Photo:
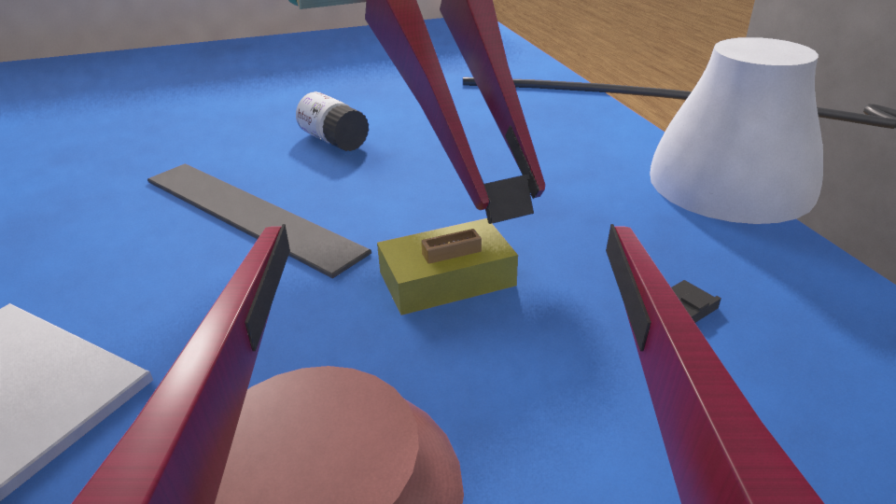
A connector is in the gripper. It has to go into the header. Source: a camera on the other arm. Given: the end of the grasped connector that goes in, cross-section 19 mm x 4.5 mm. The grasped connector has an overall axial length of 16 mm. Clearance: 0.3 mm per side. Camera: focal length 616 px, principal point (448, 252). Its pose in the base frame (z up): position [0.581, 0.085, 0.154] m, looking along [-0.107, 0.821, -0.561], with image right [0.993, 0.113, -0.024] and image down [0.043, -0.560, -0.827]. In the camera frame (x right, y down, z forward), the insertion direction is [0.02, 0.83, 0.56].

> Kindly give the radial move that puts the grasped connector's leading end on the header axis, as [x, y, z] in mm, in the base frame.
[-23.0, -12.7, 0.0]
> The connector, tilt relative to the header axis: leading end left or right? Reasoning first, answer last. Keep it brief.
Leading end at (511, 218)
10 mm back along its center line: (506, 194)
If it were straight, that would be at (512, 197)
The difference has a component of 5.3 px left
At about 2.52 px/mm, that's 5.3 / 2.52 = 2.1 mm
Its rear end leans asin(2.1 / 10) = 12° that way, so its leading end points right
Answer: right
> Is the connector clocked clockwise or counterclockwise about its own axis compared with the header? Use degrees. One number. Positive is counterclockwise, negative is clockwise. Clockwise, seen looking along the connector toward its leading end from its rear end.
2
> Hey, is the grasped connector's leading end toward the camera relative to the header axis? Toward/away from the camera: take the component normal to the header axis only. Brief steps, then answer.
Leading end at (511, 218), header at (451, 238)
Gap along the axis ≈ 2.5 mm
Pushed straight in, it lands at (511, 224)
Its miss has a component of 15.0 px away from the camera
Scale that way ≈ 1.34 px/mm
Offset = 15.0 / 1.34 = 11.2 mm
Answer: no
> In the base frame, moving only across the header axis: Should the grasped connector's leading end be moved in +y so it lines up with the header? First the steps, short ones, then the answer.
Move right ≈ -23.8 mm, along [1.00, 0.06, 0.00]
Move away from the camera ≈ -11.2 mm, along [-0.06, 1.00, 0.00]
y: -23.8 × 0.06 + -11.2 × 1.0 = -12.6 mm
Answer: no
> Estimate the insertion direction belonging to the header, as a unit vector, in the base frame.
[0.00, 0.00, -1.00]
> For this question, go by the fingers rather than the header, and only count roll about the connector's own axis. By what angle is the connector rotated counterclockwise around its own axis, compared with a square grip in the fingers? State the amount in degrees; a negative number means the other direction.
0
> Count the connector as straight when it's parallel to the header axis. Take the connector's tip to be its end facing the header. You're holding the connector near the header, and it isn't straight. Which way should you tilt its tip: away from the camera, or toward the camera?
away
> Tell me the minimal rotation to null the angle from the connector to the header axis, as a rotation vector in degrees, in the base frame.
[26, 14, 0]
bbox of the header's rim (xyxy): [425, 230, 477, 247]
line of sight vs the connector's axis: 86°
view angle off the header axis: 57°
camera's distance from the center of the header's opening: 24.2 cm
